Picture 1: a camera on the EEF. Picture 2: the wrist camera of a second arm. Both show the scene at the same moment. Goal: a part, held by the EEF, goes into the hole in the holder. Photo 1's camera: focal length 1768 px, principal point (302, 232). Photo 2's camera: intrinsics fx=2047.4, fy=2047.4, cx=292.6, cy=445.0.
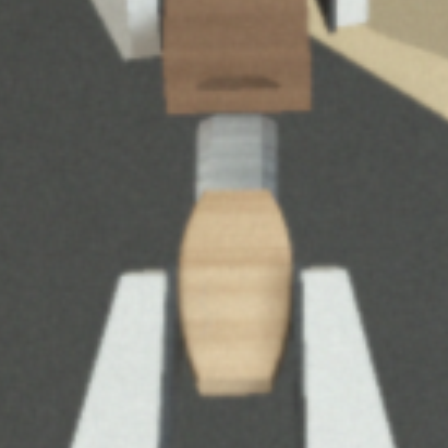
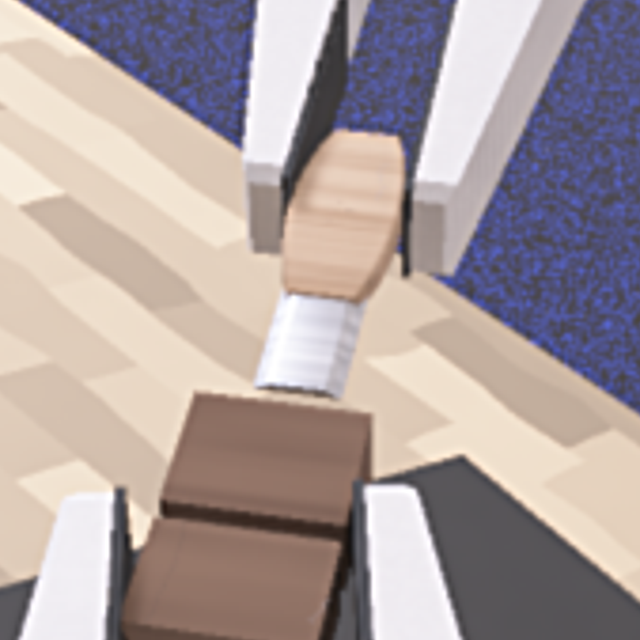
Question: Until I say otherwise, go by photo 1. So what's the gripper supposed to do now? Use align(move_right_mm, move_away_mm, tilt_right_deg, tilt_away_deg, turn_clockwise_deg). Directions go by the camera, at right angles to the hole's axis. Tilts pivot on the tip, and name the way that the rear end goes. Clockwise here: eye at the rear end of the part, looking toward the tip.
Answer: align(0.0, 0.0, 0, 0, 0)
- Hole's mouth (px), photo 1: (237, 83)
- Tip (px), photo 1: (237, 119)
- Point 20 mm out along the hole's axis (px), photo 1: (236, 238)
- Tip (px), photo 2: (297, 390)
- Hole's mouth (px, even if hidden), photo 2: (284, 435)
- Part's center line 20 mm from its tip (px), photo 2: (344, 224)
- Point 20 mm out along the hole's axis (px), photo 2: (333, 262)
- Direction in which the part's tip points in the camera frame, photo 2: [-0.20, 0.71, -0.68]
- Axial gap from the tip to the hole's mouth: 4.9 mm
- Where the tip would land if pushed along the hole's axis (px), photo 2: (284, 435)
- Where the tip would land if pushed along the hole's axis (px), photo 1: (237, 83)
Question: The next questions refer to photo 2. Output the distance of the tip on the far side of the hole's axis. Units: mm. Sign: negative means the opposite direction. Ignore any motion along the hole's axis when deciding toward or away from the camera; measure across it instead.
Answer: 0.0
